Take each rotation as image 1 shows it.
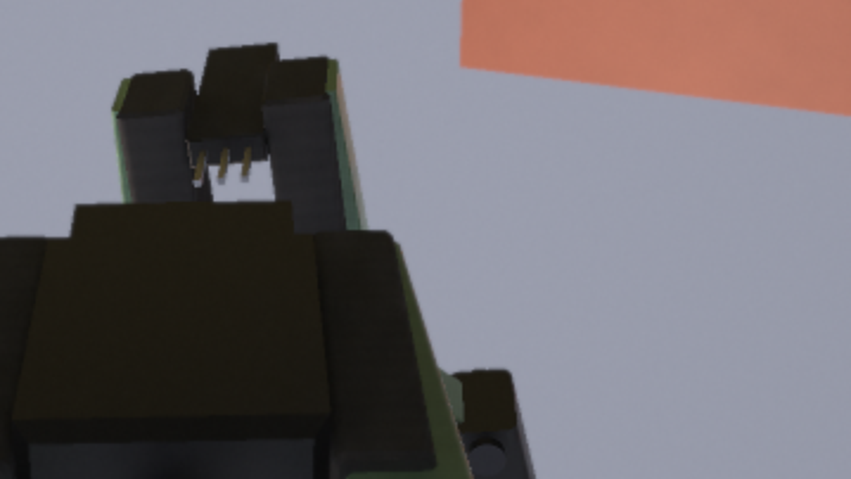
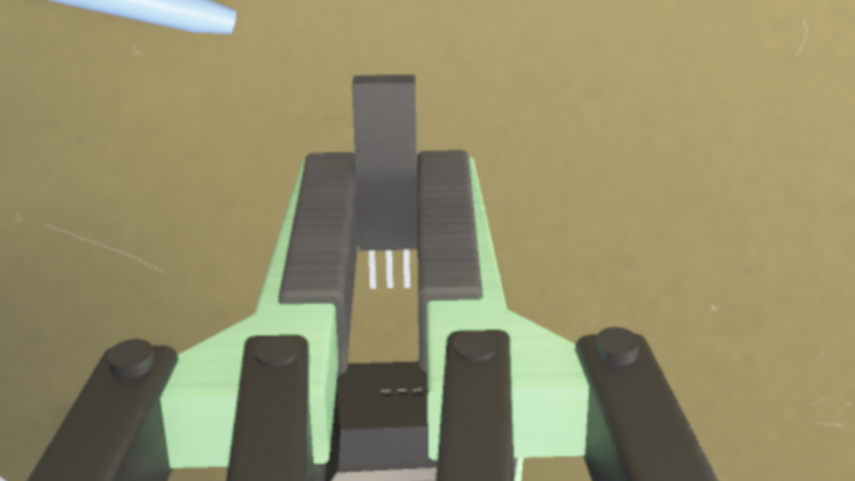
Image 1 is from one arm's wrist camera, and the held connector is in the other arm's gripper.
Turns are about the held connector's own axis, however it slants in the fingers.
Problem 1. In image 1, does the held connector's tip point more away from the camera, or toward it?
toward
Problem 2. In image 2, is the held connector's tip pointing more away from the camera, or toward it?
away
